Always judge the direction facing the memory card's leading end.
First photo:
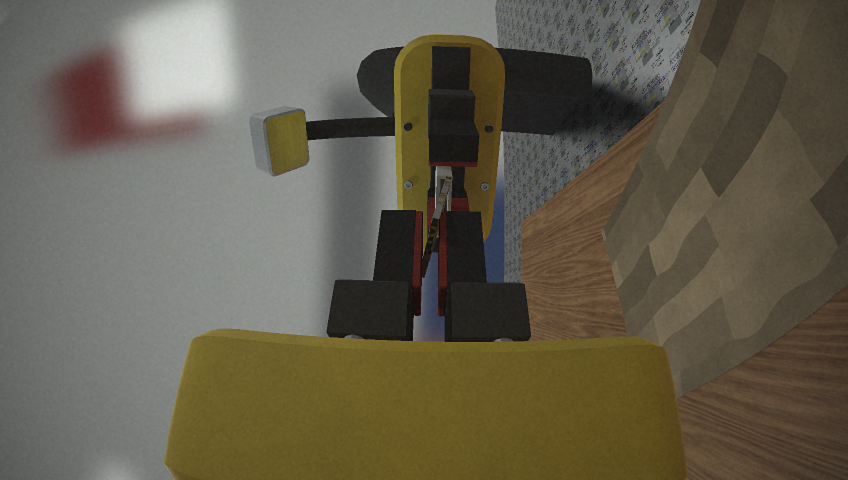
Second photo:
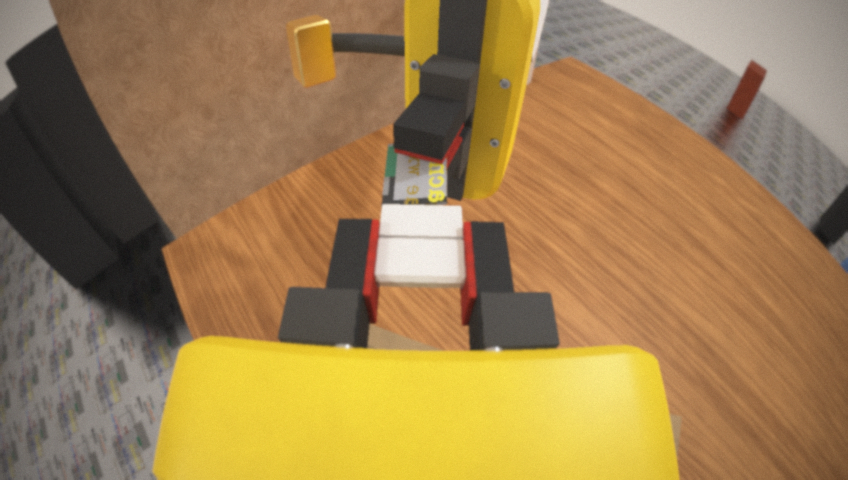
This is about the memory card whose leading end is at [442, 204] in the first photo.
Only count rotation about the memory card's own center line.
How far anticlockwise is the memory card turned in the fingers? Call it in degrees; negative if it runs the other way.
11

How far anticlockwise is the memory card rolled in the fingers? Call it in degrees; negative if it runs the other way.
11

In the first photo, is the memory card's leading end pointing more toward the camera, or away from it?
Away
